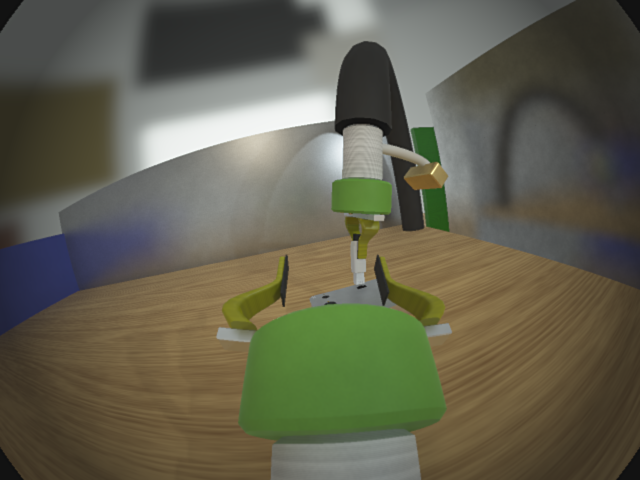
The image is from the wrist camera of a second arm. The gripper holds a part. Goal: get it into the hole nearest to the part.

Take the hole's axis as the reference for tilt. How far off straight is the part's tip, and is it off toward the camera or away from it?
10.9°, toward the camera

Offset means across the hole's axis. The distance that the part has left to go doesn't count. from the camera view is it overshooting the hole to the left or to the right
to the left

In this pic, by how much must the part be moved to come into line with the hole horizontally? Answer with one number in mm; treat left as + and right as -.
-2.5 mm

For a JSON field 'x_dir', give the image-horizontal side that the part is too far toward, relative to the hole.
left

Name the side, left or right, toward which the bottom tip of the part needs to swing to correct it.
right

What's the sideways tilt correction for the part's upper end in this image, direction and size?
Left, 6.5°
